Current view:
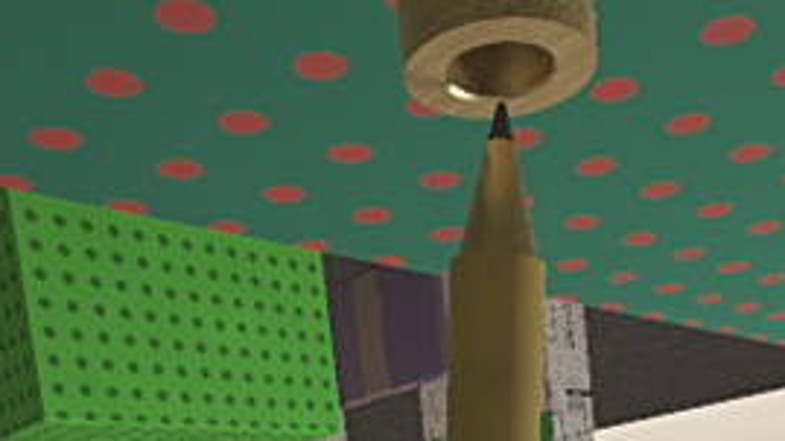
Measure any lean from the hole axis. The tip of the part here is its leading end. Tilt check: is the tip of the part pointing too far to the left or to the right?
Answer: right

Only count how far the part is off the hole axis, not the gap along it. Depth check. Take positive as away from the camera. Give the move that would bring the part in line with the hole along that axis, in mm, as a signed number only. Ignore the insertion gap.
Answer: -4

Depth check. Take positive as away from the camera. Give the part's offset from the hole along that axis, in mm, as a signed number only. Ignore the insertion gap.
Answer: +4
